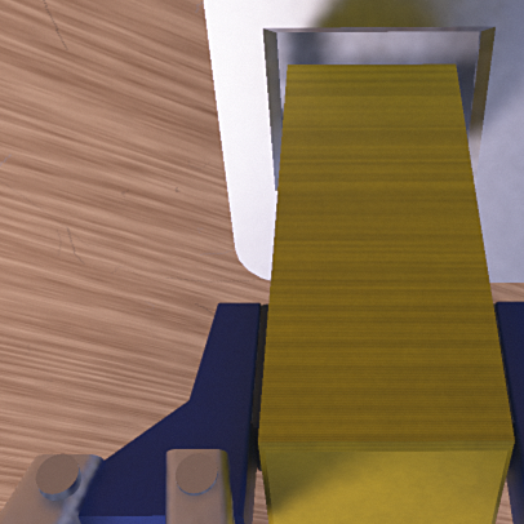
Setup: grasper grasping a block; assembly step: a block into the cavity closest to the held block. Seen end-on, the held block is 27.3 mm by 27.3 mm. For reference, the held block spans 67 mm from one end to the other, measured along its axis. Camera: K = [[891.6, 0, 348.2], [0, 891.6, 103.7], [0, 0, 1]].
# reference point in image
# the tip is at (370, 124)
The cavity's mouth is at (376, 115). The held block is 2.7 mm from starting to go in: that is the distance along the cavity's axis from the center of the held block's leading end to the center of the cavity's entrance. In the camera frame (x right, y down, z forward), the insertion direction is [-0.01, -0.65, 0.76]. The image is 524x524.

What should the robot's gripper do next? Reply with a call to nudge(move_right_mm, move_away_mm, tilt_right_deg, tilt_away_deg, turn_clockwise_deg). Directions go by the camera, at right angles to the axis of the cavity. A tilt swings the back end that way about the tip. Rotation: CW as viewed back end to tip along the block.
nudge(1.2, 0.4, 0, 0, 0)

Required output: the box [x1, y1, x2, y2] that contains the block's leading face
[292, 64, 450, 177]

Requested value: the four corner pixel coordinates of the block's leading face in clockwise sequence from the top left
(292, 65), (450, 64), (440, 176), (298, 177)

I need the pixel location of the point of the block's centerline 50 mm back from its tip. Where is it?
(379, 380)

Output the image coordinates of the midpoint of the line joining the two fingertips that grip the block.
(377, 327)

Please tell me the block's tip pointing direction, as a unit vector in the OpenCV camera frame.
[0.00, -0.65, 0.76]

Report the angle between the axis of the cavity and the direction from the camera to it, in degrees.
41.3 degrees

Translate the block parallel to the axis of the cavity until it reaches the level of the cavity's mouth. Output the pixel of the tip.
(369, 113)
